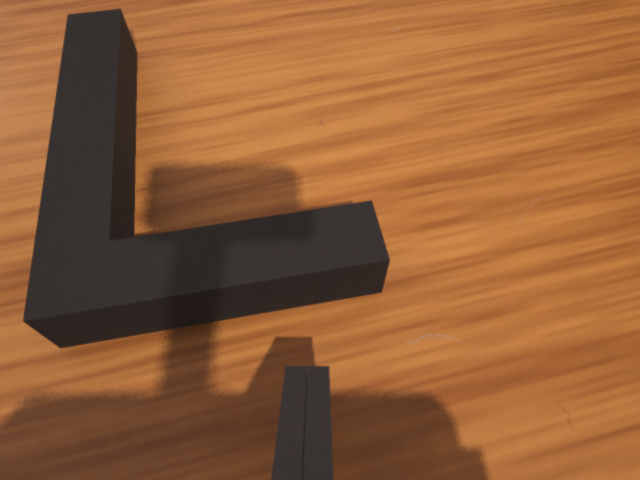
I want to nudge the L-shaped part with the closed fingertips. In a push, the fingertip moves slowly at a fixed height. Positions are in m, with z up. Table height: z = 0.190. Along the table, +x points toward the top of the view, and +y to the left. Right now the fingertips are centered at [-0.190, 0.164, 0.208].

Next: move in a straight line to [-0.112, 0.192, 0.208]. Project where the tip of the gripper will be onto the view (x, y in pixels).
[232, 166]

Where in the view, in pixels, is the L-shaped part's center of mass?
[147, 190]

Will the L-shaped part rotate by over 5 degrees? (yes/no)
yes

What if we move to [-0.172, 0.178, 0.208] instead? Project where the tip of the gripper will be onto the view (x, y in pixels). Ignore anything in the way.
[260, 326]

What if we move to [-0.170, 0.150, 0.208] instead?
[358, 321]

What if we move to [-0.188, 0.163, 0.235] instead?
[311, 352]
